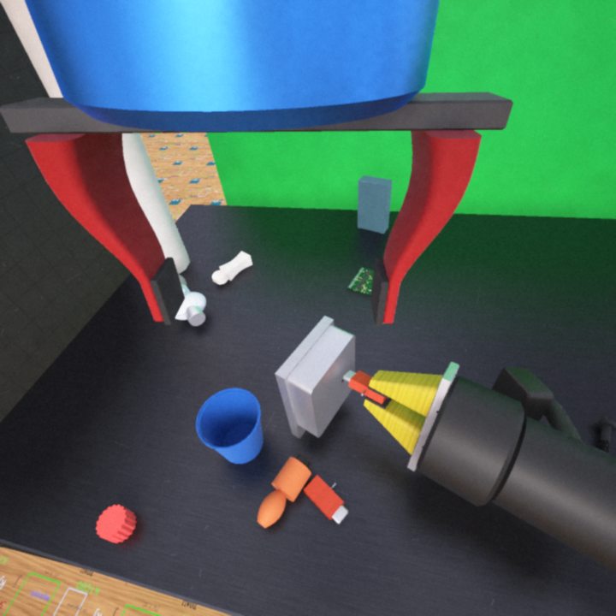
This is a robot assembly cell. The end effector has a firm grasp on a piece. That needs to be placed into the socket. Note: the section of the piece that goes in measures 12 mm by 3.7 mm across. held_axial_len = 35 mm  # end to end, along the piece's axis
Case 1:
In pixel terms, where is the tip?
[346, 374]
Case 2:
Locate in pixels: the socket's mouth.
[345, 376]
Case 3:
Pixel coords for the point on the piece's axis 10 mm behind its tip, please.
[357, 380]
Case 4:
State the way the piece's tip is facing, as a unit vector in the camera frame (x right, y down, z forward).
[-0.81, -0.36, 0.45]
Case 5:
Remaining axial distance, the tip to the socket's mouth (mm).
3.2 mm
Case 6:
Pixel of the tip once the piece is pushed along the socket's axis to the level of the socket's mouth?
[343, 372]
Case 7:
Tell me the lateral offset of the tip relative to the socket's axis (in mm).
10.8
